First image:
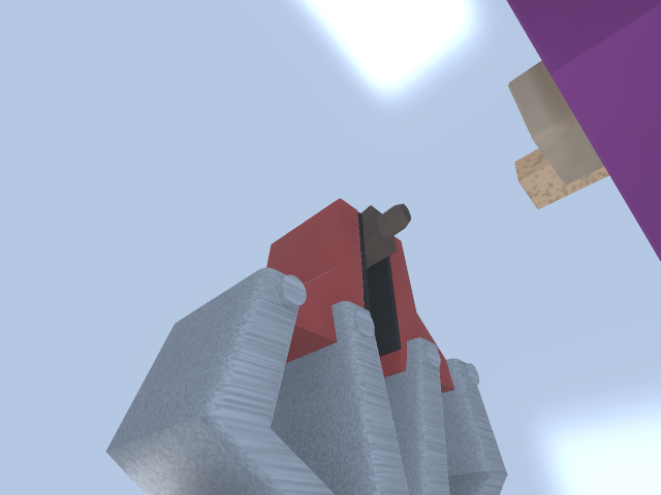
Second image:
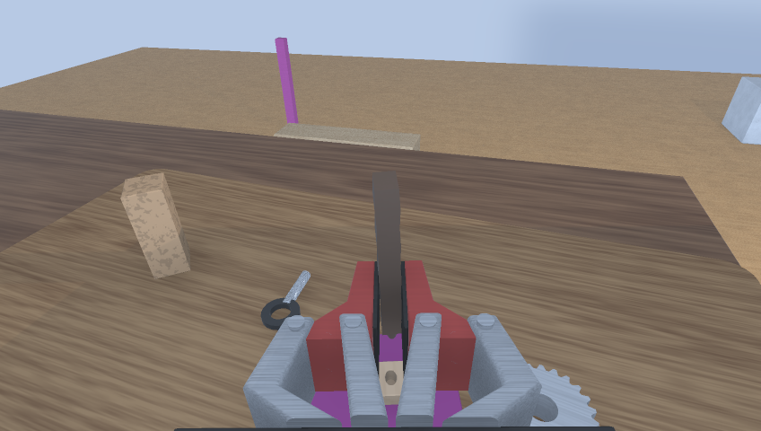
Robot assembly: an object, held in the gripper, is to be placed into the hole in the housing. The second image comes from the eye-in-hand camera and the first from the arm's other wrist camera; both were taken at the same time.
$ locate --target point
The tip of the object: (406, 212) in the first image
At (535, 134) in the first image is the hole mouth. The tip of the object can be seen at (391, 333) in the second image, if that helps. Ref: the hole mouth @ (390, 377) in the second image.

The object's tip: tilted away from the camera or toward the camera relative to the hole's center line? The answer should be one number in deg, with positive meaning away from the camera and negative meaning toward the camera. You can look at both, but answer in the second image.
5
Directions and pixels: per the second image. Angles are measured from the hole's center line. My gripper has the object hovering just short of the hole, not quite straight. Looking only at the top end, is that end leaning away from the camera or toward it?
Toward the camera.
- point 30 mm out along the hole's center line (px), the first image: (393, 217)
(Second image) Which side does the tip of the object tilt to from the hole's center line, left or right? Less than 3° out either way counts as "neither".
neither
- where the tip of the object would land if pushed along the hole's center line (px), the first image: (536, 136)
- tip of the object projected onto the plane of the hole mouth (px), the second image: (392, 379)
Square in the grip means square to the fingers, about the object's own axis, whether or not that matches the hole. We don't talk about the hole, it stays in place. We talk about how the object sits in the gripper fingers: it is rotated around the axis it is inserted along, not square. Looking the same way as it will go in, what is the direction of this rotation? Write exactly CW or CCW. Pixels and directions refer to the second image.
CCW
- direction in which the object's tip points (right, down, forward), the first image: [0.70, -0.50, -0.51]
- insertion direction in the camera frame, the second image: [0.02, 0.83, 0.55]
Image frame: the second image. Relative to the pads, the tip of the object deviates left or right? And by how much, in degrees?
right, 1°
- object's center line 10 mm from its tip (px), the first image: (369, 237)
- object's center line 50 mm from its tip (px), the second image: (387, 226)
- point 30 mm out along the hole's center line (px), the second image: (390, 324)
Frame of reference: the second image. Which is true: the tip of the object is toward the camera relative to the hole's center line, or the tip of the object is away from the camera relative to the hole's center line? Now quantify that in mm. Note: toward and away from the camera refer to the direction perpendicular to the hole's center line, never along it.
toward, 1 mm
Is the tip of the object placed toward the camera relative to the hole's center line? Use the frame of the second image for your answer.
yes
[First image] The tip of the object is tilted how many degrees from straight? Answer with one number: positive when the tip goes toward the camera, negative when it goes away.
-3°
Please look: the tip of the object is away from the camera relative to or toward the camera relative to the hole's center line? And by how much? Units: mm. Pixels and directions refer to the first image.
toward, 1 mm
